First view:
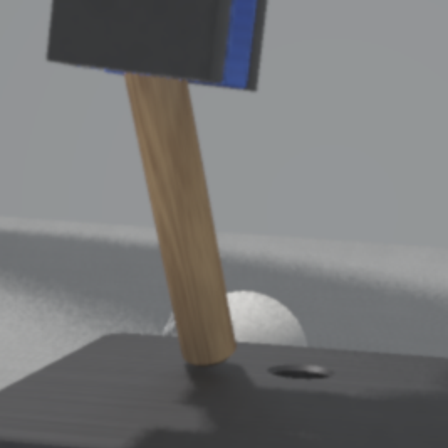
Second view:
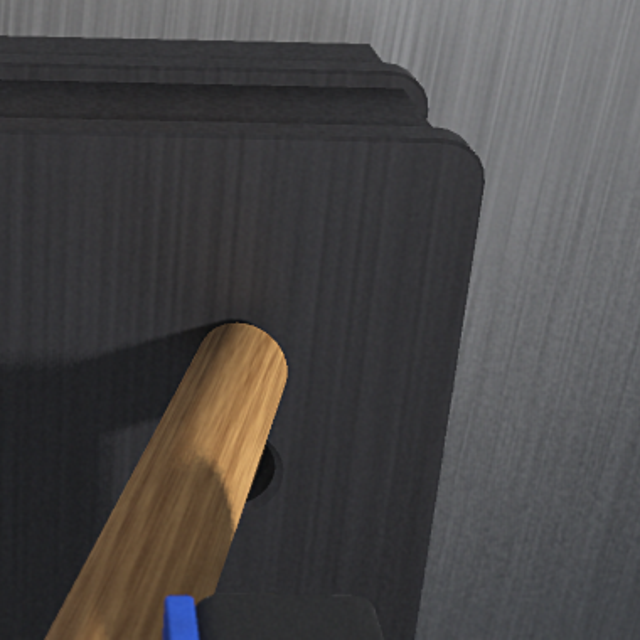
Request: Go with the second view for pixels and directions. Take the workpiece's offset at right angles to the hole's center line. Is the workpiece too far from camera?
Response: No
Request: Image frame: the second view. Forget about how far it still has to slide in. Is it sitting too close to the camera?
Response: Yes
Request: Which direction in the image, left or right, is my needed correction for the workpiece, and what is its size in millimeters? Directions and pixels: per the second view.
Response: Left, 4 mm
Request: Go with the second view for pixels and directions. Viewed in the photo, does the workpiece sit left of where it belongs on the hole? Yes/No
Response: No
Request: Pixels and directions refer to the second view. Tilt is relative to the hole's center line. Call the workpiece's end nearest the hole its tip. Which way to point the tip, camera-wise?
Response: Toward the camera.
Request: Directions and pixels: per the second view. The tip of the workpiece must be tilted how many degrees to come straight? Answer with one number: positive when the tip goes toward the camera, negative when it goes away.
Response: +13.4°
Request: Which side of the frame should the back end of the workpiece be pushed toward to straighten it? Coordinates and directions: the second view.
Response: Right
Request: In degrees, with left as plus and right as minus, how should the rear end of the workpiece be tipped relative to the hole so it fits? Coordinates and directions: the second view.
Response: -17.5°
